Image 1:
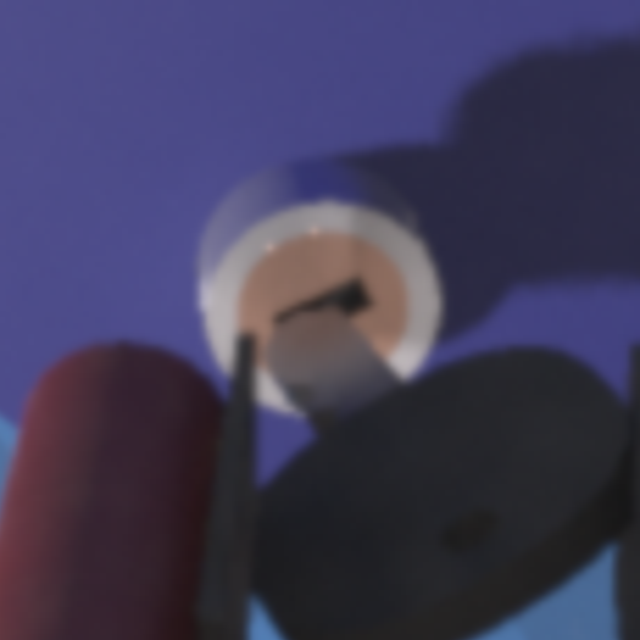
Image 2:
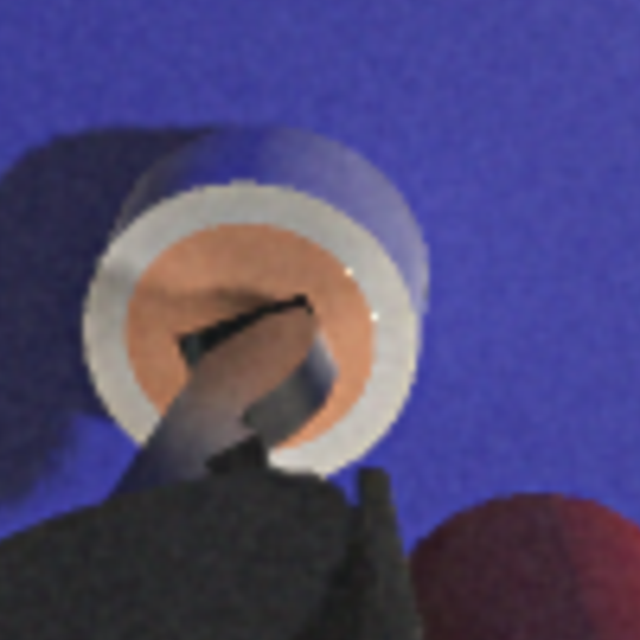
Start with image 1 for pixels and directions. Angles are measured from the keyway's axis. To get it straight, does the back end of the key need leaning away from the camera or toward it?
Away from the camera
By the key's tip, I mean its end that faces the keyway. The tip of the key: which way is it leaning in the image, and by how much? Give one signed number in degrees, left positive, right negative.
12°
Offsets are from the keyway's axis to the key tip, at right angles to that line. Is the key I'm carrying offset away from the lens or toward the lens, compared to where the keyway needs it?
It's offset away from the lens.
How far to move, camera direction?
0.6 mm toward the camera.
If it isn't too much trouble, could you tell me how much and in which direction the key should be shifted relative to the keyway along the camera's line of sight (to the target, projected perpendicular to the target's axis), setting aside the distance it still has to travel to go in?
0.6 mm toward the camera
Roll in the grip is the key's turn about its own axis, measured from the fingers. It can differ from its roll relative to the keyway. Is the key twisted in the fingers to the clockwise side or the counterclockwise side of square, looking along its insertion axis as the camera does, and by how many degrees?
the counterclockwise side, 28 degrees
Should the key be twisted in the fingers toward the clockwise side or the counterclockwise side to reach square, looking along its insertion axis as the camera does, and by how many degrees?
the clockwise side, 28 degrees
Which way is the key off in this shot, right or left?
It's off to the left.
